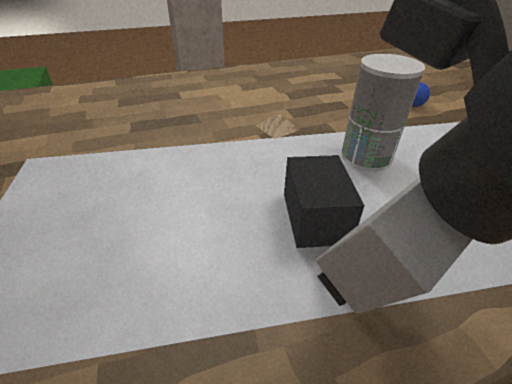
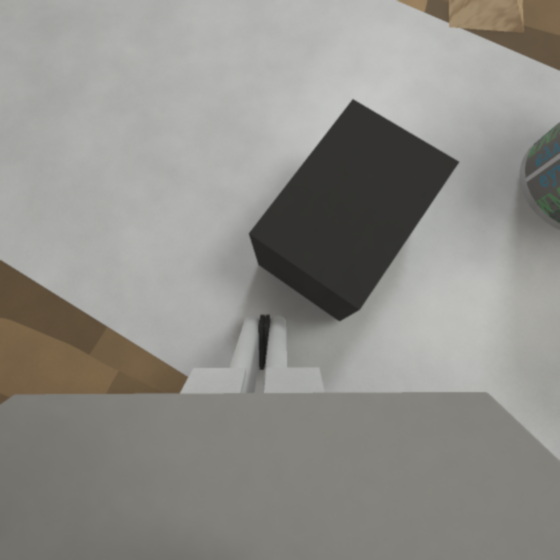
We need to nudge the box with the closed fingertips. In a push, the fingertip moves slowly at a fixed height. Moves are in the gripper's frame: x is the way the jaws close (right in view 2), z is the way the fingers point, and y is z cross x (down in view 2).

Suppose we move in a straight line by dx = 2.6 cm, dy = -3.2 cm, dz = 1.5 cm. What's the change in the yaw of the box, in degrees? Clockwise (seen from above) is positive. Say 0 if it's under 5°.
0

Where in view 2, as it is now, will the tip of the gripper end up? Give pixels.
(314, 268)

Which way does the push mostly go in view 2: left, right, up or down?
up

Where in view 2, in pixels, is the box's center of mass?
(345, 220)

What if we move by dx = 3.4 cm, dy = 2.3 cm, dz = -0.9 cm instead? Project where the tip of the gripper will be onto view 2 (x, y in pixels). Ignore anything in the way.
(333, 384)

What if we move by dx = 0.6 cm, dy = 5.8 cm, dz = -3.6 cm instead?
(277, 486)

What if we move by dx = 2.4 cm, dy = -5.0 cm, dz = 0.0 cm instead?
(313, 238)
